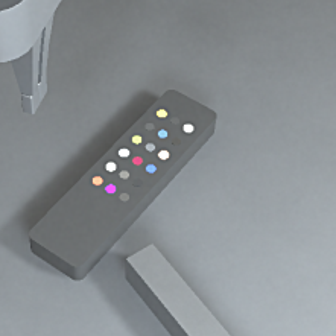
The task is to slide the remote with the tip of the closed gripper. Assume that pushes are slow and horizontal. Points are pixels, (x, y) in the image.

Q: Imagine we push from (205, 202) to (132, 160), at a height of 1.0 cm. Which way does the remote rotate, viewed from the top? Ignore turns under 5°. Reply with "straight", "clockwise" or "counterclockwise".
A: counterclockwise
